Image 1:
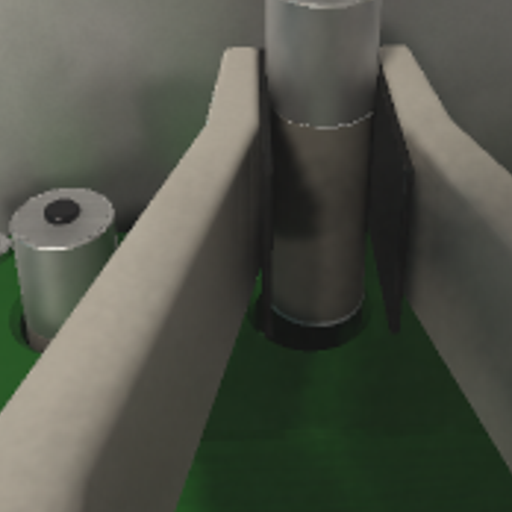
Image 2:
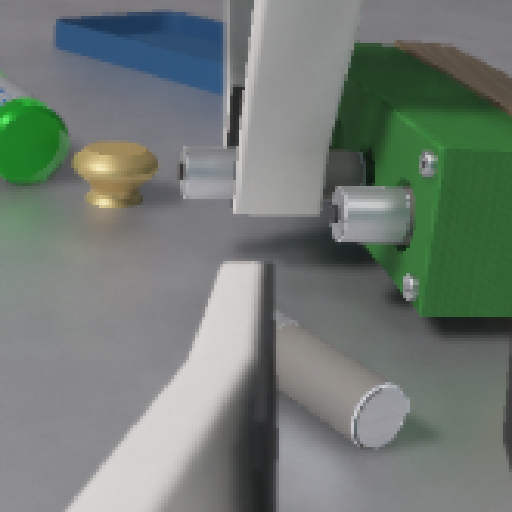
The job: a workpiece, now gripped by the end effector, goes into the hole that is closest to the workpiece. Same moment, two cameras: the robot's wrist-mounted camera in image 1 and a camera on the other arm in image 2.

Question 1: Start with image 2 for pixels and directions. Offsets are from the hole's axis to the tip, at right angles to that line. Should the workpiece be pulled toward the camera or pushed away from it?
pulled
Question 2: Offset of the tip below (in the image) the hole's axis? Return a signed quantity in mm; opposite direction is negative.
0.2
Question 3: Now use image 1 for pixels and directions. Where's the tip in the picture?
[314, 294]
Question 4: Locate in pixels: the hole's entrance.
[308, 304]
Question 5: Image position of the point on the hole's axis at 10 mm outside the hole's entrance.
[309, 251]
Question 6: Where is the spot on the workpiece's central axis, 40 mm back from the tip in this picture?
[322, 54]
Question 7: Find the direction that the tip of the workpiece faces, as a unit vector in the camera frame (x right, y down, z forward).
[0.00, 0.89, 0.46]
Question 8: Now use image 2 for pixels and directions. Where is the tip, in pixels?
[359, 176]
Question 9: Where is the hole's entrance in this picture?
[365, 176]
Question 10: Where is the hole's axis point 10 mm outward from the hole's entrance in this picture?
[331, 175]
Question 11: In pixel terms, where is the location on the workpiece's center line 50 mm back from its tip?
[183, 171]
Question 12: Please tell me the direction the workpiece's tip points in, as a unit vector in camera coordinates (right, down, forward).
[0.96, 0.00, 0.27]
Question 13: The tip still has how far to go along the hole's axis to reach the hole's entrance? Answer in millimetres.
1.5 mm
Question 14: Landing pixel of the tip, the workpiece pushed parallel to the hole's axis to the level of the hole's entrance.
[363, 177]
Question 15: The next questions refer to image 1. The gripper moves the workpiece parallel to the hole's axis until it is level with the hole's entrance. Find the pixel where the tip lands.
[314, 301]
